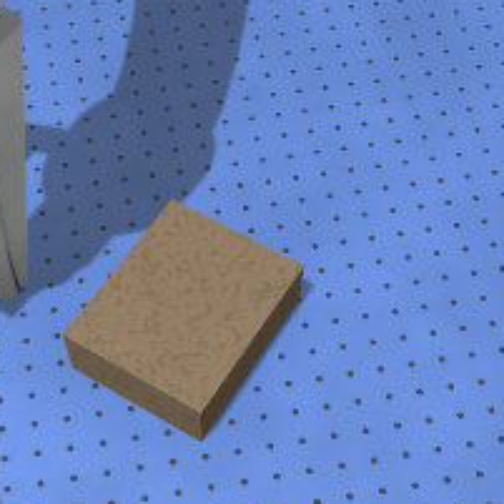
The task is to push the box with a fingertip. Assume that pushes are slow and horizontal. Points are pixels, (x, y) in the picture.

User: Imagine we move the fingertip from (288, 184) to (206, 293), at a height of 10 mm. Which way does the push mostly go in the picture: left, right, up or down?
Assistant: down

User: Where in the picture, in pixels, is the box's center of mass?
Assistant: (186, 317)

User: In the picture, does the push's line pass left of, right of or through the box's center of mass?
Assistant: Through it

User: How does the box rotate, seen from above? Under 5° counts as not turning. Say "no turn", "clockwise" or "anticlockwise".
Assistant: no turn
